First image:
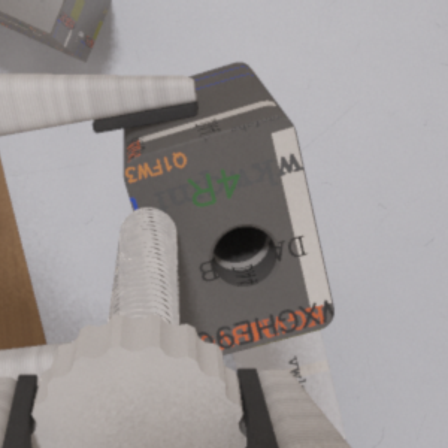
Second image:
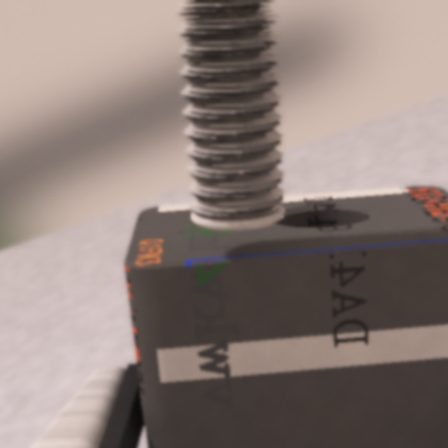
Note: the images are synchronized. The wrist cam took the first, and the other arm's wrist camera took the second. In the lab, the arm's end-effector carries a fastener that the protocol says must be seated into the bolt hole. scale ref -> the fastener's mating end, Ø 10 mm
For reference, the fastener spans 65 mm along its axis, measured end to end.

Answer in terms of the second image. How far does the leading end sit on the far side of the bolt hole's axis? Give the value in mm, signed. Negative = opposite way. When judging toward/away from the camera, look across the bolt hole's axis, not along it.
-15.6
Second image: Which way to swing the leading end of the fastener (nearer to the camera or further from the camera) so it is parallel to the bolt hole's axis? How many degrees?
3° nearer
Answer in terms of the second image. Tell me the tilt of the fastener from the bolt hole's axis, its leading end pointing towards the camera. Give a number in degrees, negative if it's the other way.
-3
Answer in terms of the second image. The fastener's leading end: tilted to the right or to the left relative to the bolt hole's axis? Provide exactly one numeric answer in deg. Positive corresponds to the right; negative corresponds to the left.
-2
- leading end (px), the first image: (148, 233)
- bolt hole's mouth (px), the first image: (245, 258)
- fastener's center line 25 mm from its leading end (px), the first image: (144, 294)
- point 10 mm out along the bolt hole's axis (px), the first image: (251, 278)
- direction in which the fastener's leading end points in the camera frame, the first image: [0.06, -0.47, 0.88]
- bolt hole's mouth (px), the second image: (322, 215)
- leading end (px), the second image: (238, 218)
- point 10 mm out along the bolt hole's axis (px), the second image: (318, 130)
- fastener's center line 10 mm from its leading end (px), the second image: (232, 119)
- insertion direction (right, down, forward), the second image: [0.06, 0.93, 0.36]
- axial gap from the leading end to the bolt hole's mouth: 3.8 mm
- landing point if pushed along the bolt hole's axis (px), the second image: (240, 253)
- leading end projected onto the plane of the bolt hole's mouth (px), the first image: (147, 226)
